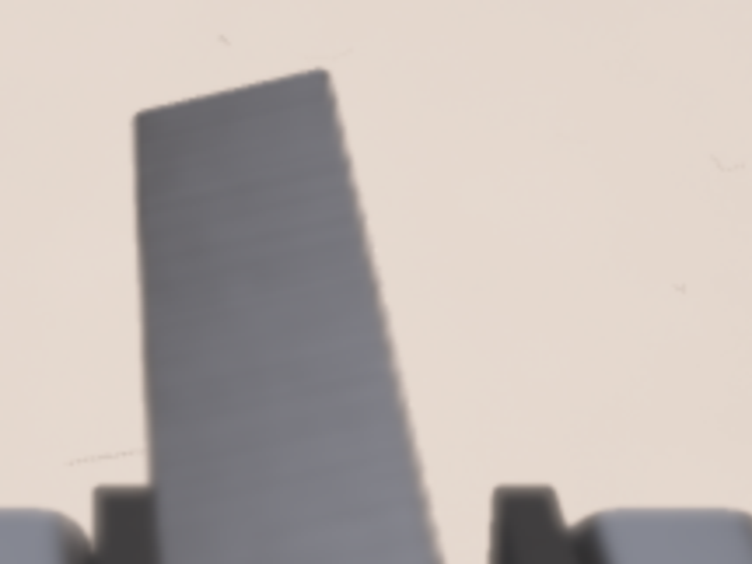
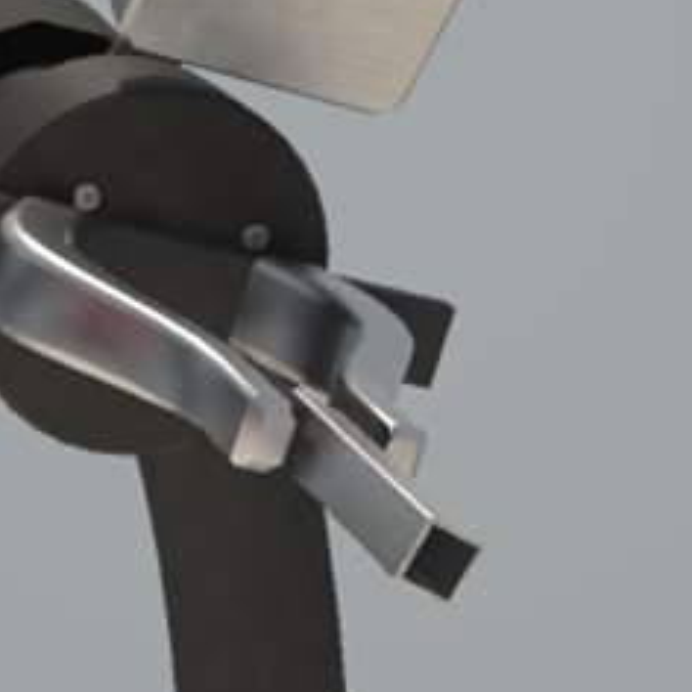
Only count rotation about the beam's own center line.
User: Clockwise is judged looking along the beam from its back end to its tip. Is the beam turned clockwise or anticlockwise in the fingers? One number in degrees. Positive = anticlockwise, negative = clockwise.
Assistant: 14

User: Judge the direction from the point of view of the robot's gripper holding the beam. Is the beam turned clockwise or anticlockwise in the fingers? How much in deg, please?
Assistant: Anticlockwise, 14 degrees

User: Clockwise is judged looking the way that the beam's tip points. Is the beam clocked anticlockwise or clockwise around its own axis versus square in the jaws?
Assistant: Anticlockwise
